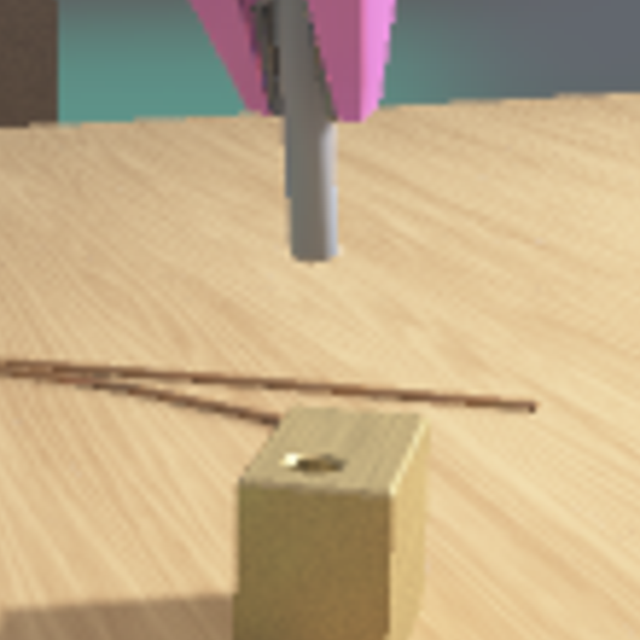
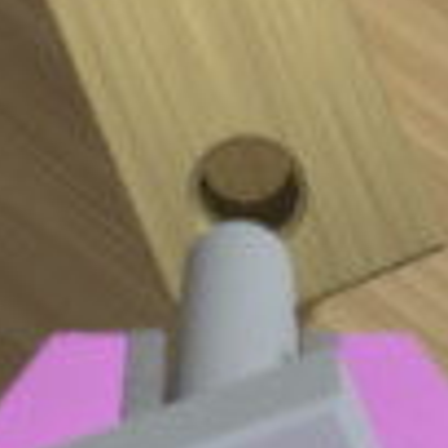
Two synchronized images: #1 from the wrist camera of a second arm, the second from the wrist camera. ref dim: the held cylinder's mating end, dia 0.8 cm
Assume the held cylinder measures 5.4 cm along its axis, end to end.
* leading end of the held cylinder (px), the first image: (314, 257)
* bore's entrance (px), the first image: (313, 463)
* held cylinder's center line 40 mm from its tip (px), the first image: (301, 13)
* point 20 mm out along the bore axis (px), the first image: (316, 349)
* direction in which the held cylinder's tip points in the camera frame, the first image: [0.11, 0.93, 0.36]
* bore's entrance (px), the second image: (247, 194)
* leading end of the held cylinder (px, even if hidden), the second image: (237, 270)
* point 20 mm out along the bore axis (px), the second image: (249, 237)
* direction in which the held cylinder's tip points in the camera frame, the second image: [0.01, -0.07, 1.00]
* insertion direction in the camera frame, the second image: [0.00, 0.04, 1.00]
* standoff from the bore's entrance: 35.4 mm
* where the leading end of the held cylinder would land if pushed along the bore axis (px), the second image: (237, 189)
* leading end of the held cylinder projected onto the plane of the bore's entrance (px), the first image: (310, 461)

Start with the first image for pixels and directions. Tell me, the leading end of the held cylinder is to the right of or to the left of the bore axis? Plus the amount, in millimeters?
left, 0.5 mm

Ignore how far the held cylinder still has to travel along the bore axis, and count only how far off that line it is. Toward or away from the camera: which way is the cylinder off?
Away from the camera

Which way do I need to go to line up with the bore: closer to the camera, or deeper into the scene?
Closer to the camera.

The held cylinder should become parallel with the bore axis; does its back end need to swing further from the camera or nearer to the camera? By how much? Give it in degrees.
further, 5°

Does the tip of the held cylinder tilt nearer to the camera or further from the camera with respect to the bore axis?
further

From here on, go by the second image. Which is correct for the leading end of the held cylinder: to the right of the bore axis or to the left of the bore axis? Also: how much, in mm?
left, 1.0 mm

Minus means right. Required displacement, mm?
-1.0 mm

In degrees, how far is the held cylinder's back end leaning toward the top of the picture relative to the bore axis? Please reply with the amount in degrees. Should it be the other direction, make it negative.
-6

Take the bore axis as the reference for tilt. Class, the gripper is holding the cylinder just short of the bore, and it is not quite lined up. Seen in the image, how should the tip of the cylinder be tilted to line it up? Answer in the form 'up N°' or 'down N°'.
down 6°
